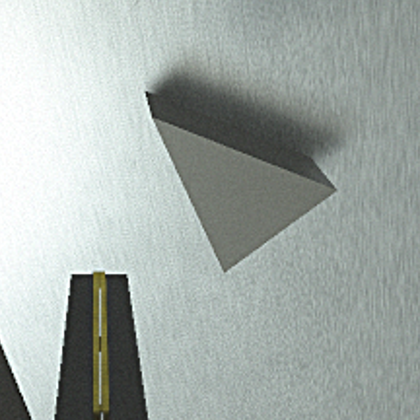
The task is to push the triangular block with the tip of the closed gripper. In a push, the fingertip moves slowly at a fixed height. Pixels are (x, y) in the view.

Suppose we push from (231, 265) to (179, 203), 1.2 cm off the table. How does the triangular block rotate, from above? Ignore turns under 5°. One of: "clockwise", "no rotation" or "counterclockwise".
clockwise
